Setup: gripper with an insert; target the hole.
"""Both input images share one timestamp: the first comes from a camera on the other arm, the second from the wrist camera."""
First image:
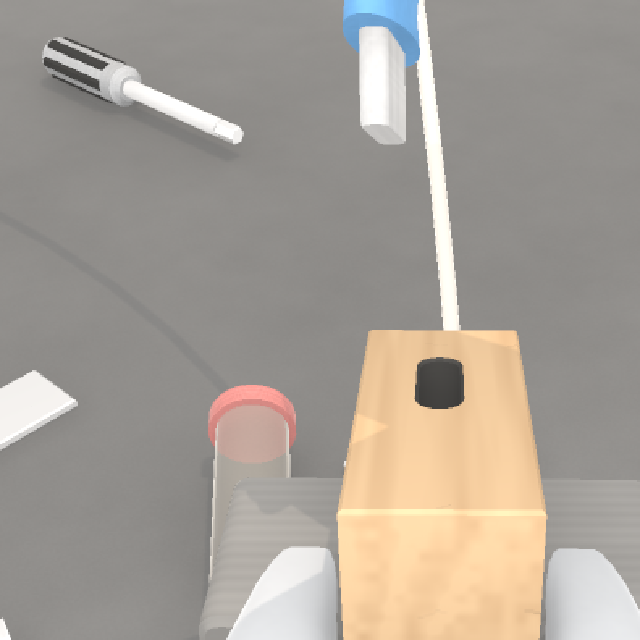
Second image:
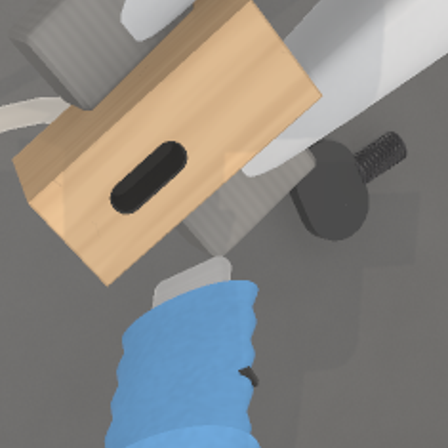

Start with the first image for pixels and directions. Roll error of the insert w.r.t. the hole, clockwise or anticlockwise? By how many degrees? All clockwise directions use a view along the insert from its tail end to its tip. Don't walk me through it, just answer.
Clockwise, 7.7°
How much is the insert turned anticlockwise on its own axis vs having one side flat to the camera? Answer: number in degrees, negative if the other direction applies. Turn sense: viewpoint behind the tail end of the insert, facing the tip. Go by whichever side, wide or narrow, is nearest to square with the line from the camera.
-10.8
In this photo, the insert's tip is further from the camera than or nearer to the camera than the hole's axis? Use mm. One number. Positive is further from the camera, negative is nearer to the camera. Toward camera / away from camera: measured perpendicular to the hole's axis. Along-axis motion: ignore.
+2
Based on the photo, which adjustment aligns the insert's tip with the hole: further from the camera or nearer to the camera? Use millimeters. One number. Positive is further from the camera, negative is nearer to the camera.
-2
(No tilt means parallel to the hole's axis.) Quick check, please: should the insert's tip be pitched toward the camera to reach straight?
No
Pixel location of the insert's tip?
[384, 135]
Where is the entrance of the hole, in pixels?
[439, 381]
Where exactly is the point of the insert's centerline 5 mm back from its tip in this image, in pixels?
[383, 53]
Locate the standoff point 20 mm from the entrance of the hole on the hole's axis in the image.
[441, 75]
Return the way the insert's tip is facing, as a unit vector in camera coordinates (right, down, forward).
[0.01, 0.99, 0.12]
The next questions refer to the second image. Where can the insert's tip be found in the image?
[192, 277]
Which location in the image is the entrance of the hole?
[148, 178]
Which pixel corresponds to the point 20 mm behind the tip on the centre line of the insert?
[175, 431]
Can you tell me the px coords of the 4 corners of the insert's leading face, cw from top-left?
[151, 285], [224, 252], [234, 268], [162, 301]
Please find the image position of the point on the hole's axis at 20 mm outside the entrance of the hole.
[195, 246]
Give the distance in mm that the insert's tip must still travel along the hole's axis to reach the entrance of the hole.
16 mm
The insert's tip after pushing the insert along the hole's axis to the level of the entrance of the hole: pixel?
[156, 219]
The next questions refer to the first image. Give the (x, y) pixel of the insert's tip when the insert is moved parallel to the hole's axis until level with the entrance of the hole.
[388, 369]
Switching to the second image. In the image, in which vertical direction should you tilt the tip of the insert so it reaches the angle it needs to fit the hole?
Down
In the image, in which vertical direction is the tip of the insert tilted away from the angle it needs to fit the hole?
Up
